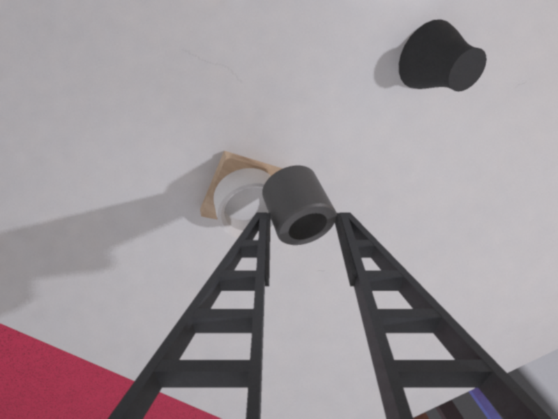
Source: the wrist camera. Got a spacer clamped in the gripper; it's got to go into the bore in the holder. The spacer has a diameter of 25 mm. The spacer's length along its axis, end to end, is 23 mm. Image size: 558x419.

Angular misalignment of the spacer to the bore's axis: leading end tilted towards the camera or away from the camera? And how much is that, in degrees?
10° towards

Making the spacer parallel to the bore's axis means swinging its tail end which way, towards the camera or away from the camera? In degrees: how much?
10° towards

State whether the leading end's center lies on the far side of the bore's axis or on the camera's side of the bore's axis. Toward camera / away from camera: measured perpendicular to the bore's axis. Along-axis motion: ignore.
Camera's side

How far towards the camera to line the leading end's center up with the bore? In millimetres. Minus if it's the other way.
-10.5

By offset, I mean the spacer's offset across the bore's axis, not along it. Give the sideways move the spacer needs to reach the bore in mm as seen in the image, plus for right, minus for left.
-20.3 mm

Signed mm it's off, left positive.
-20.3 mm

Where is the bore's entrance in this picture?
(252, 212)

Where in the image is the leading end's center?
(289, 187)

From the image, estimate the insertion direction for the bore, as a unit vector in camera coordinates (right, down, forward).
[-0.27, -0.60, 0.76]

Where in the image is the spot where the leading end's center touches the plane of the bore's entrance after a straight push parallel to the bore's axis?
(284, 178)
